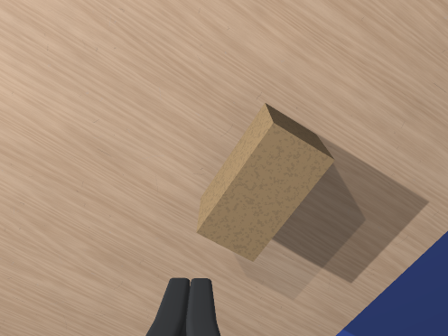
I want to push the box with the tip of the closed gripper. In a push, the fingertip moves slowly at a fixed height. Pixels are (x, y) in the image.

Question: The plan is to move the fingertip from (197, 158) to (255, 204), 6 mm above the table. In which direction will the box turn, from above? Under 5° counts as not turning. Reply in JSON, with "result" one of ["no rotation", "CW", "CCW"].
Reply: {"result": "CCW"}
